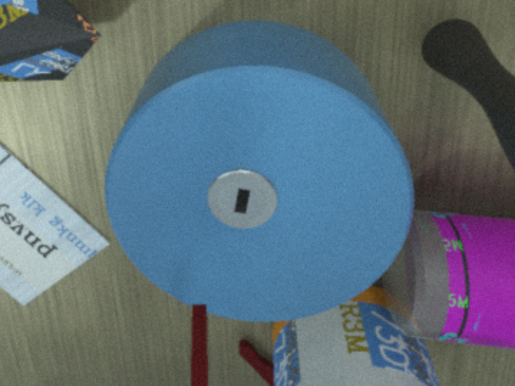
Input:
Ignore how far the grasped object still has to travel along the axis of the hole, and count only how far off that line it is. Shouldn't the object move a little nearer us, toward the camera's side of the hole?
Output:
No
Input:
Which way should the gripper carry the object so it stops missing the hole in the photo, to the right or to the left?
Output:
It should carry it to the right.
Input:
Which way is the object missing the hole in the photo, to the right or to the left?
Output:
It's missing it to the left.
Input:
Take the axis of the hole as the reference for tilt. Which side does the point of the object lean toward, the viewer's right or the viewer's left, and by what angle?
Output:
The viewer's left, 5°
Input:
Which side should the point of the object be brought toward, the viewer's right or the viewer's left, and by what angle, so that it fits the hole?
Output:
The viewer's right, 5°
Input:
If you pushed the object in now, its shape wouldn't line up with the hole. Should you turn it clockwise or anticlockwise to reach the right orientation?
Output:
Turn it clockwise.
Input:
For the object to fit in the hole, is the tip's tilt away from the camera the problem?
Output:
Yes
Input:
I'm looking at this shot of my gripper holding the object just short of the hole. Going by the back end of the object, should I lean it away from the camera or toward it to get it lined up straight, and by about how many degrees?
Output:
Away from the camera, 5°
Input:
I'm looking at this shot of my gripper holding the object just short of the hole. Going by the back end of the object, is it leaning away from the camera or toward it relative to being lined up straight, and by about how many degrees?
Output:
Toward the camera, 5°
